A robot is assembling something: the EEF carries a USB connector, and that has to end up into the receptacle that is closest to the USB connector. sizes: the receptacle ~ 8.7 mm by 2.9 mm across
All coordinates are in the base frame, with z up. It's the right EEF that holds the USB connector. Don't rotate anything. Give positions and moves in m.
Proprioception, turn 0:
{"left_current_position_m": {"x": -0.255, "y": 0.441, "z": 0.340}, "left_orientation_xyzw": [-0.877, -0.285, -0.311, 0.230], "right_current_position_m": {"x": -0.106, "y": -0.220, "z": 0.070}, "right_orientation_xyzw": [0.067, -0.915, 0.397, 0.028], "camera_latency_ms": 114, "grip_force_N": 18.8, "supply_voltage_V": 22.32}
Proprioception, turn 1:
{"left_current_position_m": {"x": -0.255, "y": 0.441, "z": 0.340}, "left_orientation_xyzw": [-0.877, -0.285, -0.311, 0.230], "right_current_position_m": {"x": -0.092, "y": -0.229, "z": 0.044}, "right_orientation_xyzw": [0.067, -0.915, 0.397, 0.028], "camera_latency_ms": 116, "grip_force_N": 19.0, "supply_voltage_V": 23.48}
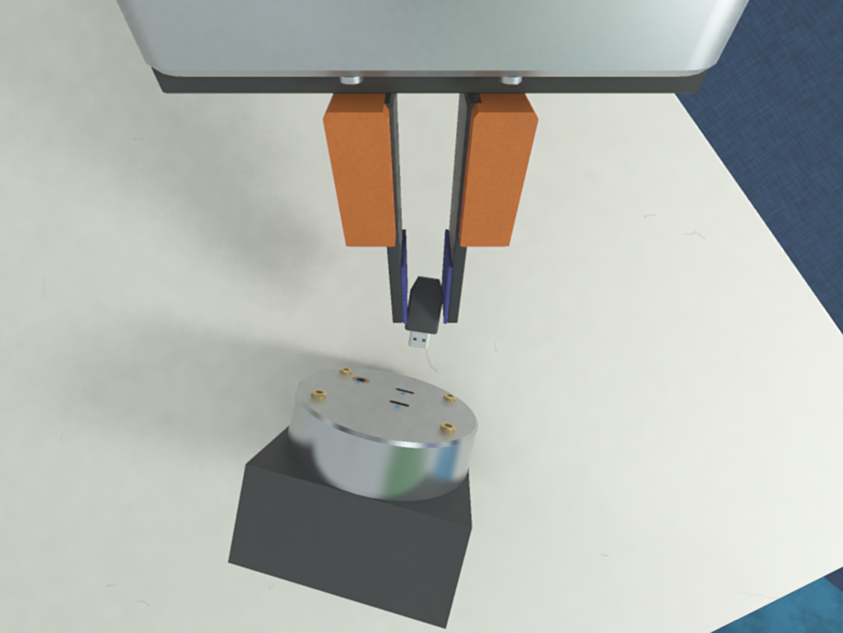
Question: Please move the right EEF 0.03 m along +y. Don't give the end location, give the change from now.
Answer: {"x": 0.000, "y": 0.030, "z": 0.000}
